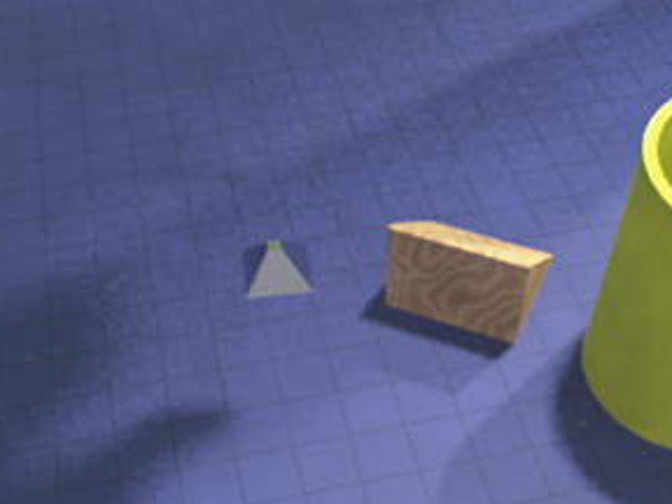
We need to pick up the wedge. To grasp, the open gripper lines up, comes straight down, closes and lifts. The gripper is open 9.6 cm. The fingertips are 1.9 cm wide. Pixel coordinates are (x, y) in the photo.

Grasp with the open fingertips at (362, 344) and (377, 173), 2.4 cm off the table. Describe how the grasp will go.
It slips out as the fingers close.
